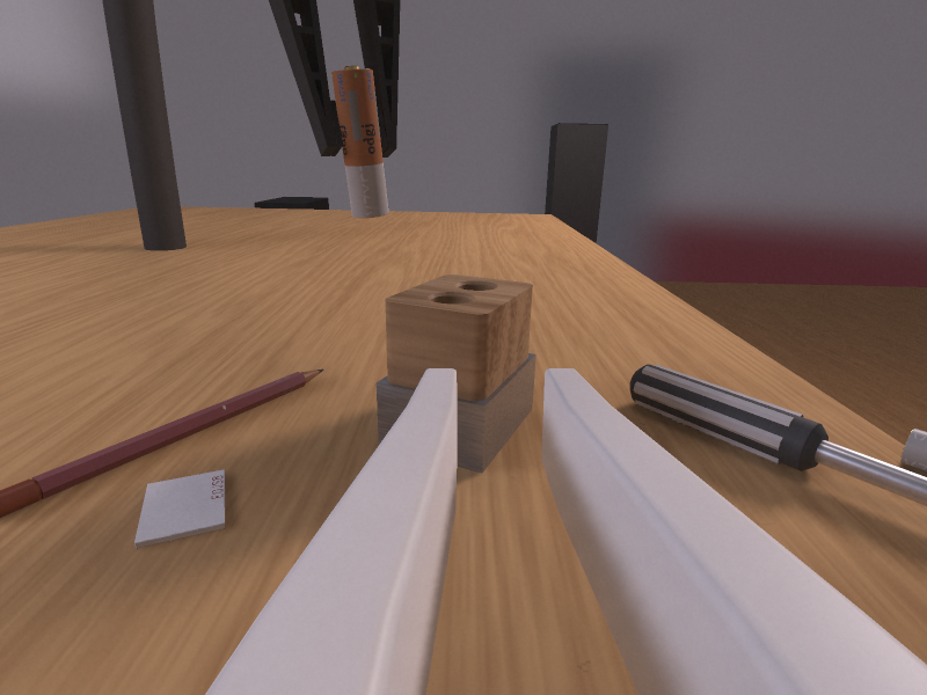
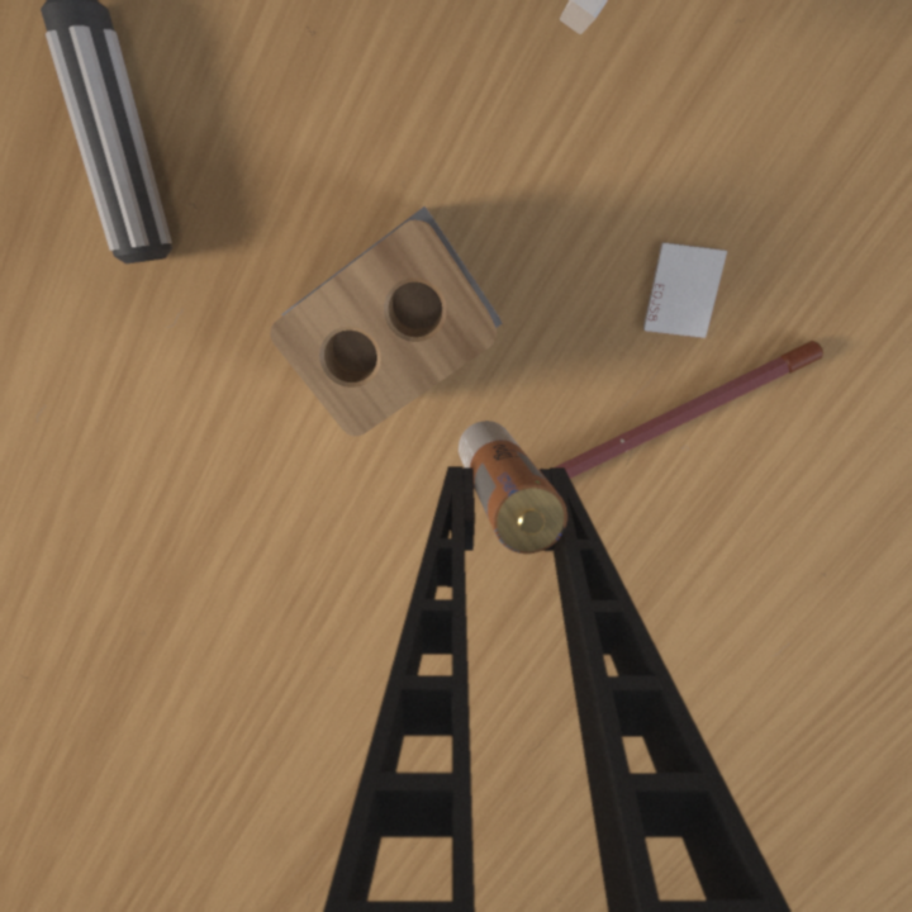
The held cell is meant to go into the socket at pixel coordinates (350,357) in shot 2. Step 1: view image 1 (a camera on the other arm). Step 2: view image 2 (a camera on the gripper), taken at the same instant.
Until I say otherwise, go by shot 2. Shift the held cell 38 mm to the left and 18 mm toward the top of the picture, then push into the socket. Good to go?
Not yet. Tilt the held cell's tail end 7° to the left and 3° toward the bottom of the picture, pivoting on its tip. Then make that move, and push it straight in.
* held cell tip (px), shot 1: [370, 214]
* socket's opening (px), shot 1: [476, 285]
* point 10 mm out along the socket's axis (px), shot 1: [477, 261]
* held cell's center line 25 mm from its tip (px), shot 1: [361, 146]
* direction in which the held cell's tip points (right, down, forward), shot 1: [0.05, 0.90, 0.43]
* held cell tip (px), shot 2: [485, 446]
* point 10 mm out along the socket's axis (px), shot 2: [345, 364]
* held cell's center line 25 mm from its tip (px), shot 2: [504, 477]
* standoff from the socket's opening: 28 mm
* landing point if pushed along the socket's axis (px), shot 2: [479, 416]
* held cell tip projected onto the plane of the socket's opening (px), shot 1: [373, 285]

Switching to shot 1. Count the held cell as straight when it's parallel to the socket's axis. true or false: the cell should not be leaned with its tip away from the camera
true
